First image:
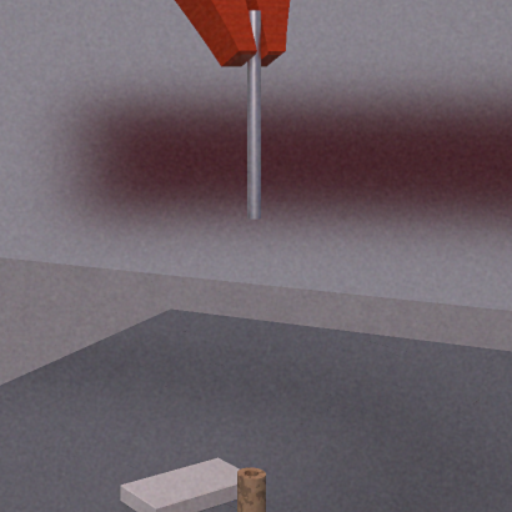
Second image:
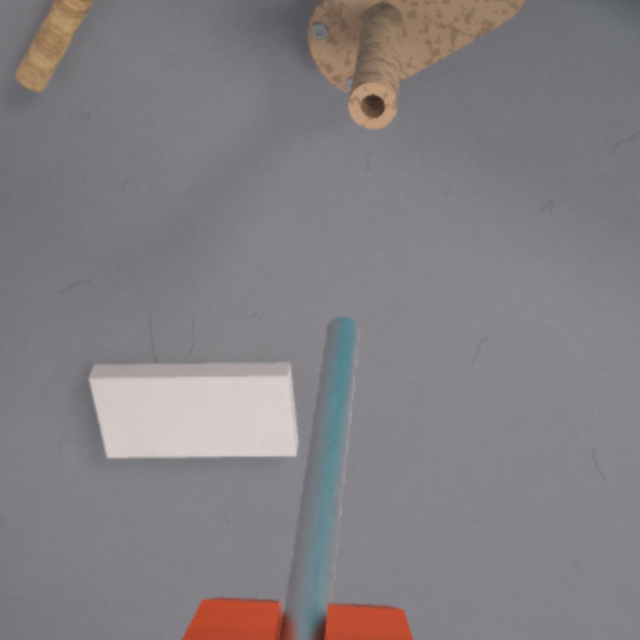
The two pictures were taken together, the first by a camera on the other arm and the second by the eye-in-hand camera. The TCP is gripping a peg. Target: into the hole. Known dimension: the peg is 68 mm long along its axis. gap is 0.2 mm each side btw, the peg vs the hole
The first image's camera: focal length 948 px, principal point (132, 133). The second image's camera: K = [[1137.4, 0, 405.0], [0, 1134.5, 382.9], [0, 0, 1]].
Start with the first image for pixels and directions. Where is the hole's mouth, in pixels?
(251, 473)

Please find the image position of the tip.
(254, 218)

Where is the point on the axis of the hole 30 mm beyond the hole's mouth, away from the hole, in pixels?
(251, 385)

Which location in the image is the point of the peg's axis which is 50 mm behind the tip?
(253, 67)

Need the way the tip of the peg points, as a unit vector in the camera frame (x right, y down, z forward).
[0.01, 1.00, 0.05]

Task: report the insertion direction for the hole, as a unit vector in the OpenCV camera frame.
[0.01, 1.00, 0.05]

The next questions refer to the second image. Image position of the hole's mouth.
(372, 106)

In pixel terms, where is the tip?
(343, 331)

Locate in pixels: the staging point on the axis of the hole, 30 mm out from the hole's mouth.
(364, 169)

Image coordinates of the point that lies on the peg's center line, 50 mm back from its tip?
(308, 601)

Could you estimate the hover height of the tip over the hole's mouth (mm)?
87.1 mm

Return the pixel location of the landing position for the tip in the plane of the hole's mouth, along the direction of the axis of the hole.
(373, 96)

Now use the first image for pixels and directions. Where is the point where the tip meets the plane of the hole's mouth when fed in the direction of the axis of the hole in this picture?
(255, 475)

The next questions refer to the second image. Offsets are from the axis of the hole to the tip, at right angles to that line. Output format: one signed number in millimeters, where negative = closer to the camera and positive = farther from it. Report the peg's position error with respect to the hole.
-2.1

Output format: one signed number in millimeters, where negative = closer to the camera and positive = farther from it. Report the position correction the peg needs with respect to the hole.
2.1

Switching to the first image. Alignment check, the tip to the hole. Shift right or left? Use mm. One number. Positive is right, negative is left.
-1.2
